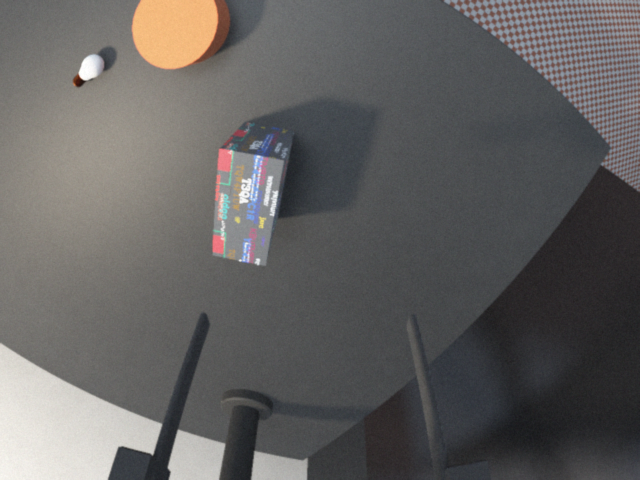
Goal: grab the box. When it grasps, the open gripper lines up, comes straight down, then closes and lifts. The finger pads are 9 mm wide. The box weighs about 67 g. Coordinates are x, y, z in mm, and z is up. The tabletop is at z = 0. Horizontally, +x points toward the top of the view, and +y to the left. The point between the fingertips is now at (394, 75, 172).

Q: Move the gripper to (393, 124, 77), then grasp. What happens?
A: The fingers miss it, and close on air.

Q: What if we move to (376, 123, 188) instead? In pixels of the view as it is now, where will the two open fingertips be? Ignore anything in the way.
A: (124, 358) and (299, 375)

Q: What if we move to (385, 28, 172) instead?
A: (309, 336) and (492, 328)
